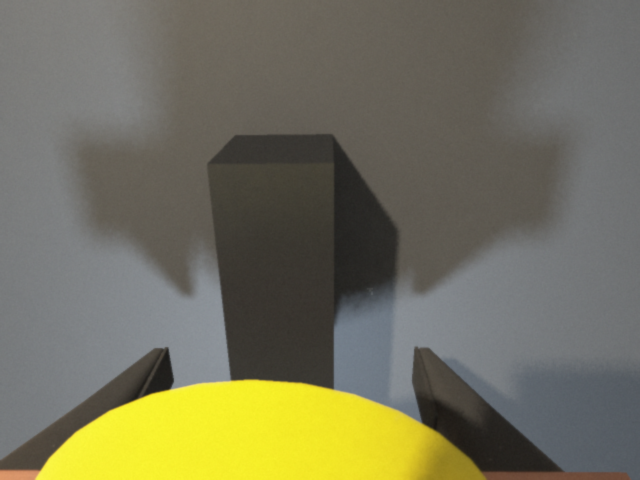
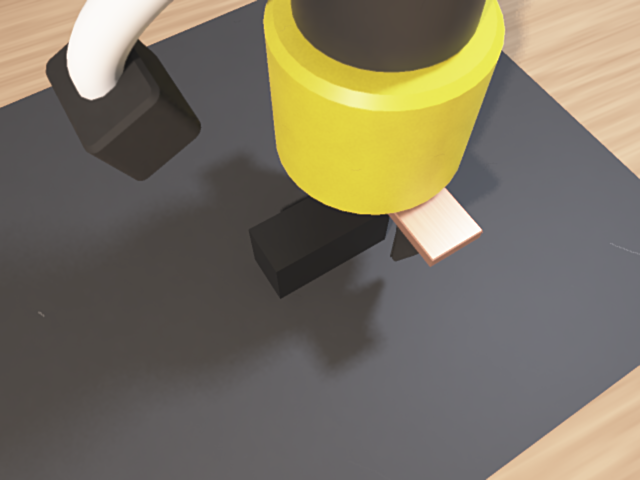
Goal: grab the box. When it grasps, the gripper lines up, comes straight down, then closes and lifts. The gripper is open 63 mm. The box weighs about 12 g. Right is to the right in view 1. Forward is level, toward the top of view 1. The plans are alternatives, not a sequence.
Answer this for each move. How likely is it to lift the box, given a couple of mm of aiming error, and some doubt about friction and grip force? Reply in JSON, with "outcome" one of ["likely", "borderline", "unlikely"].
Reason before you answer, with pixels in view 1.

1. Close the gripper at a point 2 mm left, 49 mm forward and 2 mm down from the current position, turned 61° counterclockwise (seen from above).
Open fingertips: (220, 286) and (349, 42)
Their height above the table: 21 mm
Way in: a finger hits the box at (232, 318).
Answer: {"outcome": "unlikely"}

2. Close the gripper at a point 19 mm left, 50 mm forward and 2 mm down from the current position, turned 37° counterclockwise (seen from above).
Open fingertips: (108, 252) and (315, 86)
Their height above the table: 20 mm
Way in: clear.
The fingers overlap it by 10 mm from their tips.
They meet a corner or a slope.
That's too steep for friction to hold.
Answer: {"outcome": "unlikely"}

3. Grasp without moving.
Open fingertips: (171, 364) and (412, 363)
Their height above the table: 23 mm
Way in: clear.
The fingers overlap it by 8 mm from their tips.
Width at the pads: 25 mm
Once gripped, the pads press on it head-on.
Weight: about 12 g
Center of mass: (283, 268), 24 mm horizontally from the middle of where it's gripped
The pads can hold that.
Answer: {"outcome": "likely"}

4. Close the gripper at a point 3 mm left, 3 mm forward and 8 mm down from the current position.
Open fingertips: (168, 337) and (397, 337)
Their height above the table: 15 mm
Way in: clear.
The fingers overlap it by 16 mm from their tips.
Width at the pads: 25 mm
Once gripped, the pads press on it head-on.
Weight: about 12 g
Center of mass: (283, 268), 22 mm horizontally from the middle of where it's gripped
The pads can hold that.
Answer: {"outcome": "likely"}

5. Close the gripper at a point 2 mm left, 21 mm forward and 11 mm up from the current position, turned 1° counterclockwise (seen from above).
Open fingertips: (133, 322) and (418, 318)
Their height above the table: 34 mm
Way in: clear.
Between the pads: nothing. They close 4 mm short of it.
Answer: {"outcome": "unlikely"}

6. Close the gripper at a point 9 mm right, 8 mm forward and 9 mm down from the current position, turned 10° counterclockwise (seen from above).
Open fingertips: (213, 334) and (441, 298)
Their height above the table: 14 mm
Way in: clear.
The fingers overlap it by 17 mm from their tips.
Width at the pads: 24 mm
Once gripped, the pads press on it head-on.
Weight: about 12 g
Center of mass: (283, 268), 18 mm horizontally from the middle of where it's gripped
The pads can hold that.
Answer: {"outcome": "likely"}

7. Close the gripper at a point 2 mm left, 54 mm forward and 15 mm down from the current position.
Open fingertips: (153, 148) and (410, 143)
Their height above the table: 8 mm
Way in: clear.
The fingers overlap it by 23 mm from their tips.
Width at the pads: 24 mm
Once gripped, the pads press on it head-on.
Weight: about 12 g
Center of mass: (283, 268), 29 mm horizontally from the middle of where it's gripped
The pads can hold that.
Answer: {"outcome": "likely"}

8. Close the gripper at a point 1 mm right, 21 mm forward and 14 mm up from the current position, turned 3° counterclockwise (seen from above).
Open fingertips: (144, 332) and (436, 319)
Their height above the table: 37 mm
Way in: clear.
Between the pads: nothing. They close 6 mm short of it.
Answer: {"outcome": "unlikely"}
